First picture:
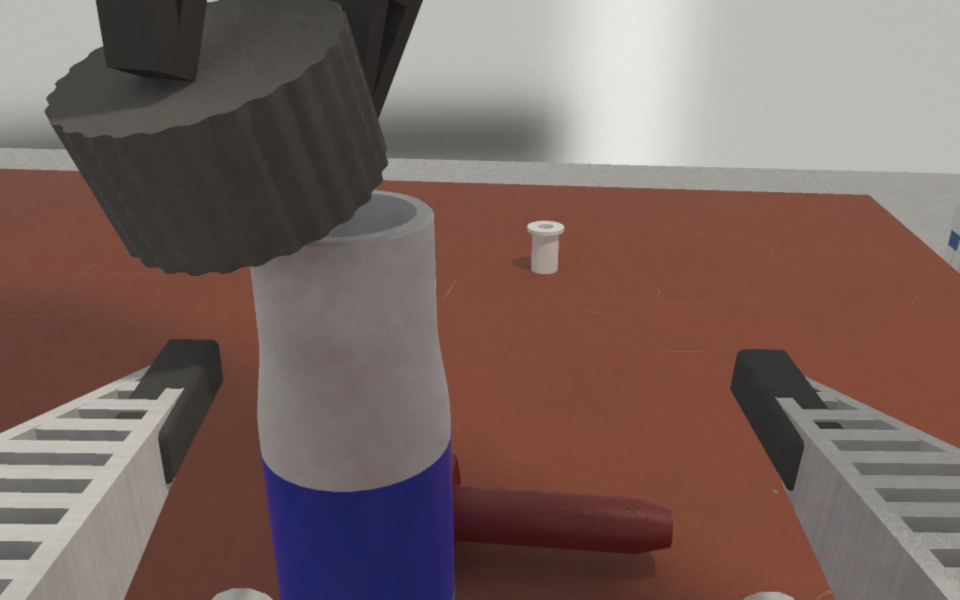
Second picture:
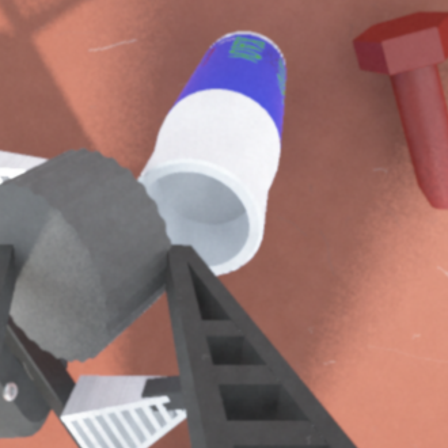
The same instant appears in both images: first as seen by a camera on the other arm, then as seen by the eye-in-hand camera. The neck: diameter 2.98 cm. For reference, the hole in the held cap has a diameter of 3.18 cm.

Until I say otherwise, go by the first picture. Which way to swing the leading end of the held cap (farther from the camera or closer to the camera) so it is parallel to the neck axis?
closer
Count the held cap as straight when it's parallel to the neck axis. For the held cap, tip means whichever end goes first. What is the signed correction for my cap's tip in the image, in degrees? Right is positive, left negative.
-14.3°
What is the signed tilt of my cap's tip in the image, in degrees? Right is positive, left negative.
14.3°
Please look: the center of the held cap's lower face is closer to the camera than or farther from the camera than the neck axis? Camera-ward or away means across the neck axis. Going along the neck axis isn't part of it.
closer
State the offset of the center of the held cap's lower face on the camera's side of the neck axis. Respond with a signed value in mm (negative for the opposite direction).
14.0
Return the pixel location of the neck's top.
[340, 213]
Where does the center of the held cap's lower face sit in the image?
[256, 186]
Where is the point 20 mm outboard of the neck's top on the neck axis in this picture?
[331, 85]
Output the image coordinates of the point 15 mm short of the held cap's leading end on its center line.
[212, 87]
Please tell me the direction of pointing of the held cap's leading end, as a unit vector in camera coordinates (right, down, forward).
[0.18, 0.73, 0.66]
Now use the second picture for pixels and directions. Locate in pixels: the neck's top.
[192, 220]
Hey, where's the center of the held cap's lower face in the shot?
[101, 228]
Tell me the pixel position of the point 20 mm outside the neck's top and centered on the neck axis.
[173, 278]
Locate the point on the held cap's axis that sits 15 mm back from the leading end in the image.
[51, 262]
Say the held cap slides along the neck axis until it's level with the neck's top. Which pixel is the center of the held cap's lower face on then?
[114, 208]
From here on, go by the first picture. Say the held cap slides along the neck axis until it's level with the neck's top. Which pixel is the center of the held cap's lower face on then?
[263, 246]
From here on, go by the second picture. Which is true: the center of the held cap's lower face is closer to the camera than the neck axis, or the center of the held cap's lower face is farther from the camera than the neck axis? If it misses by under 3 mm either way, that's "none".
farther
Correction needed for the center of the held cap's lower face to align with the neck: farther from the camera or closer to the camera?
closer
